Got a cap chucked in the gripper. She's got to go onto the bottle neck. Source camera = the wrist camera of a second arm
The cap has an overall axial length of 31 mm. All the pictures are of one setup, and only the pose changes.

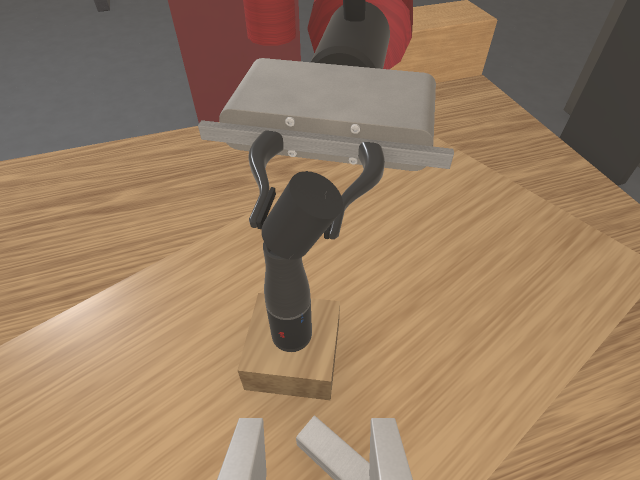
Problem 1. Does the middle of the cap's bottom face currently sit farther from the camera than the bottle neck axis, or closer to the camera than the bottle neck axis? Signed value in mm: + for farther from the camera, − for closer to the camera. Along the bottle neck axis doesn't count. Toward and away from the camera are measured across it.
-2.3
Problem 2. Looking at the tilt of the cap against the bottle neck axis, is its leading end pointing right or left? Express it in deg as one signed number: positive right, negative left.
-26
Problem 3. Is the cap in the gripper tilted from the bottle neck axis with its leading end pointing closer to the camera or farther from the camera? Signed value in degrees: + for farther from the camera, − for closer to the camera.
9
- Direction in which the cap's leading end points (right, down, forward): [-0.45, 0.53, 0.72]

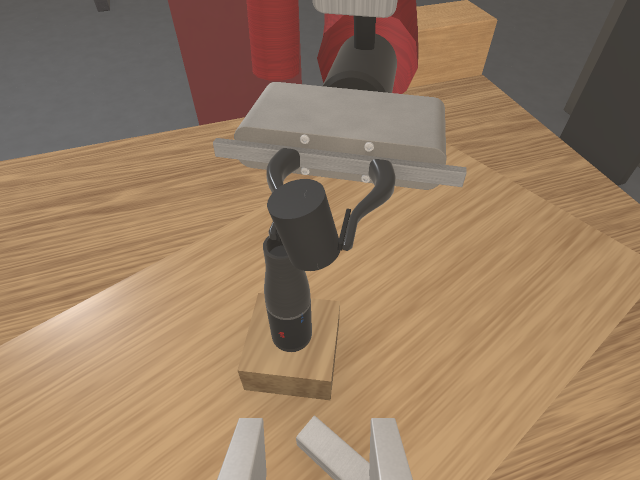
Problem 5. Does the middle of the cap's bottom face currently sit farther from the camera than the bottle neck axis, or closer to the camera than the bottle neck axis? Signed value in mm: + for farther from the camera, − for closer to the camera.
-9.1
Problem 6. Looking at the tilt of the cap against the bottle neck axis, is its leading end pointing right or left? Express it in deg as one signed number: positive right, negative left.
13
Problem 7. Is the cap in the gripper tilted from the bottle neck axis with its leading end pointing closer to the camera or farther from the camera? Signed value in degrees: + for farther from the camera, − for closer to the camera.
-4
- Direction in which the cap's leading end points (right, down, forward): [0.23, 0.68, 0.70]

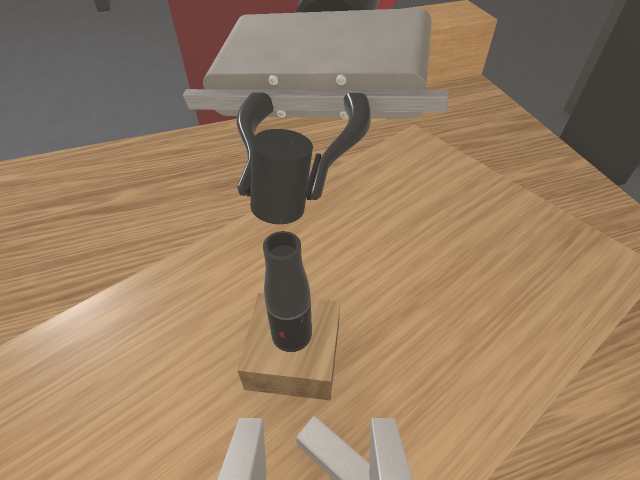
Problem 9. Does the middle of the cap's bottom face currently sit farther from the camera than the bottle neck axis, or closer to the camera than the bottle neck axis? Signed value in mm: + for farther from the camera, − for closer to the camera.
4.5
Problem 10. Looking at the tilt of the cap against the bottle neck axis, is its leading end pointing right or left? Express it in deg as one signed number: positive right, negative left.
-9
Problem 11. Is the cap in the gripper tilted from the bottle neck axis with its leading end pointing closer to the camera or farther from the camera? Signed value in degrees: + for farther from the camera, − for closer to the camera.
-5
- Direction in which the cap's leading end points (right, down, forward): [-0.13, 0.73, 0.67]

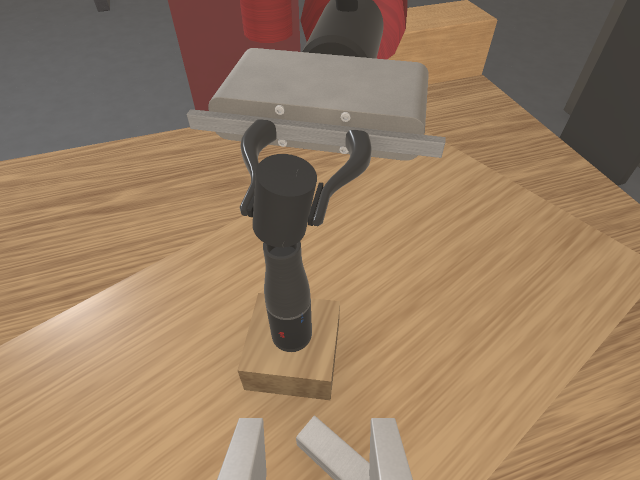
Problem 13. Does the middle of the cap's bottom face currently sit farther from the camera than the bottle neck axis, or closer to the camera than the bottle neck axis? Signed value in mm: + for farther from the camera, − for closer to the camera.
-0.4
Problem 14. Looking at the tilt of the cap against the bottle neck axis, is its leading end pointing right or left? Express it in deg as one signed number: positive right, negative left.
-9
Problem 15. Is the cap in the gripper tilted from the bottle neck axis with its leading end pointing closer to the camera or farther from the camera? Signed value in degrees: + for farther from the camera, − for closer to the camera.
5
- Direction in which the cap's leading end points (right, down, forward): [-0.17, 0.61, 0.77]

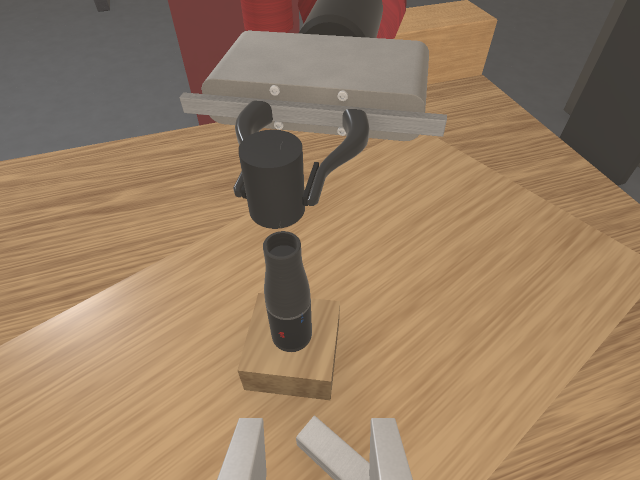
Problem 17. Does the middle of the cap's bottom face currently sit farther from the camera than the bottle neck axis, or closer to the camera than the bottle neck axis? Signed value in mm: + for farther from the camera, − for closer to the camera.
0.1
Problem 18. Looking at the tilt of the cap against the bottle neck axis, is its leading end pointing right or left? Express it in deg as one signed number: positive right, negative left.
0
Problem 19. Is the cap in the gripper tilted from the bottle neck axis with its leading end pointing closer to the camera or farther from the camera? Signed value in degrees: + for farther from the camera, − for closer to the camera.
0
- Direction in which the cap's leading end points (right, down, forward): [0.00, 0.66, 0.75]
